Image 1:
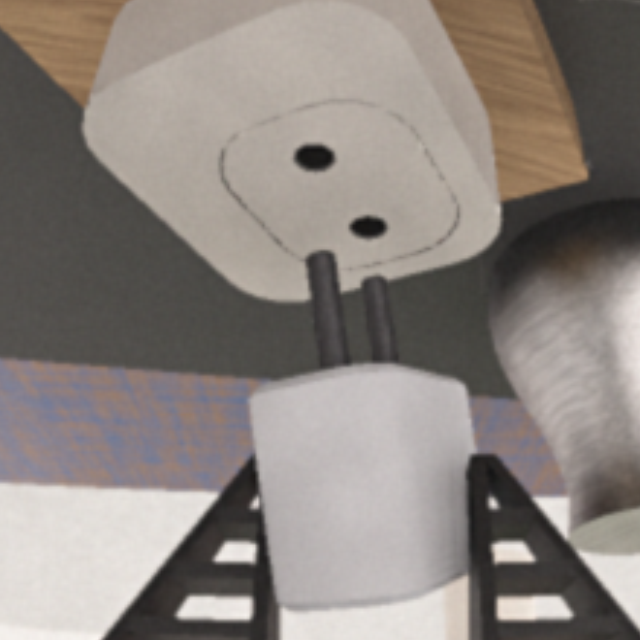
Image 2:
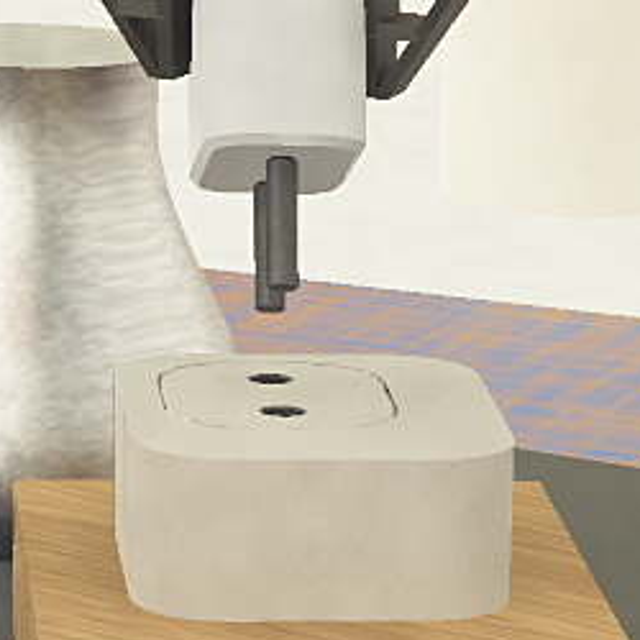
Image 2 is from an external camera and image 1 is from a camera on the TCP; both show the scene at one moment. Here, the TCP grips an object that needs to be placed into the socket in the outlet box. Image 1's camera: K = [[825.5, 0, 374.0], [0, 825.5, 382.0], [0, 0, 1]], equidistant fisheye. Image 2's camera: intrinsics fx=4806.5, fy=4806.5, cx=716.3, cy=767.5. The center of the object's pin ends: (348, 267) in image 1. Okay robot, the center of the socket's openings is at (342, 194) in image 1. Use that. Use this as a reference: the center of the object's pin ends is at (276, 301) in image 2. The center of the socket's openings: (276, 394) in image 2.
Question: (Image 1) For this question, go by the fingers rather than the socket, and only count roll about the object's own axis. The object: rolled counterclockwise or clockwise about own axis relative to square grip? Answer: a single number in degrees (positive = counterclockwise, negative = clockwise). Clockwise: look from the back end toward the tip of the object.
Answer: 24
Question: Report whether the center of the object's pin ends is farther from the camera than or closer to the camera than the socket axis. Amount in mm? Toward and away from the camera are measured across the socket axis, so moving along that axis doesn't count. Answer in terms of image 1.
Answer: farther, 2.0 mm
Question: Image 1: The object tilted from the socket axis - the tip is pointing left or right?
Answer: left
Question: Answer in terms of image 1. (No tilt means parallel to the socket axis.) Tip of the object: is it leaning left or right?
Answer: Left.
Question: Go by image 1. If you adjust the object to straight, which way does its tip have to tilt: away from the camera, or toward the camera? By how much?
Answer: Away from the camera, 19 degrees
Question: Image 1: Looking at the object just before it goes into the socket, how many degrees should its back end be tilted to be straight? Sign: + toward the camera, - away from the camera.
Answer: +19°
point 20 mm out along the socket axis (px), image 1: (340, 300)
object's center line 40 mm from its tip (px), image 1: (386, 531)
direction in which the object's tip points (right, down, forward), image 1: [-0.14, -0.98, 0.13]
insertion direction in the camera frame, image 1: [0.00, -0.89, 0.46]
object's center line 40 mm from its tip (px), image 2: (275, 14)
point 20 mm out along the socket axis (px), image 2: (279, 252)
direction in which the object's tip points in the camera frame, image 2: [0.01, 1.00, -0.06]
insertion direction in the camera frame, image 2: [-0.05, 0.95, 0.30]
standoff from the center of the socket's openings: 12.7 mm
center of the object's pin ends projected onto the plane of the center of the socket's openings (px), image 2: (274, 390)
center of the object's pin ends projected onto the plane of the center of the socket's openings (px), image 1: (349, 203)
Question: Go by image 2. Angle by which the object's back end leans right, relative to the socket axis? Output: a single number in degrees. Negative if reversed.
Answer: -1
